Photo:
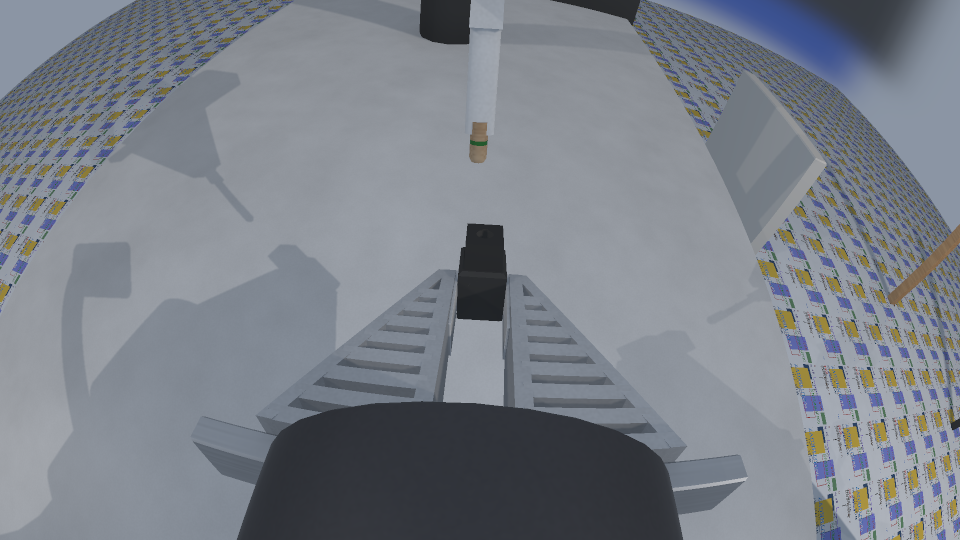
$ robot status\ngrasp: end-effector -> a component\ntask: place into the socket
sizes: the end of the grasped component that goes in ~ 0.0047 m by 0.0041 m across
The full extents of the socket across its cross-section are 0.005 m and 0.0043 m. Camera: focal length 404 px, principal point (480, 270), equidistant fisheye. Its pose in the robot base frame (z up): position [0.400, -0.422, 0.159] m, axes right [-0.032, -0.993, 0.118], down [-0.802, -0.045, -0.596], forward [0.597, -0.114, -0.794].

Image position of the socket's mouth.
(485, 234)
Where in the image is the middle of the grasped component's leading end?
(477, 161)
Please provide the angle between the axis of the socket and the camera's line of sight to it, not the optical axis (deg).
61
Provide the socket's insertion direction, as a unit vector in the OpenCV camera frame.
[-0.06, 0.82, 0.56]
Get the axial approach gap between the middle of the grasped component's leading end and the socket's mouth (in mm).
19.4
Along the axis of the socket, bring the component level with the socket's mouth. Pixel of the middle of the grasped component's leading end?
(473, 233)
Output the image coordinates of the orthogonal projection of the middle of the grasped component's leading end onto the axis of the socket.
(490, 162)
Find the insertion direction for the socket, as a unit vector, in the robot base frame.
[-0.32, -0.04, -0.95]
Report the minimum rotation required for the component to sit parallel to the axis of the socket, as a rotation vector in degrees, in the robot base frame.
[0, 0, 0]
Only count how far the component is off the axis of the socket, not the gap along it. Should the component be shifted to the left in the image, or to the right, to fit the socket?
It should be shifted to the right.
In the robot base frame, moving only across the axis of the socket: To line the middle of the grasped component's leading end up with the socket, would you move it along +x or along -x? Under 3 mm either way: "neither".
neither
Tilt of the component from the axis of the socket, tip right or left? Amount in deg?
0°
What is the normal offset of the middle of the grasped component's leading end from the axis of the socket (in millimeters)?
3.0
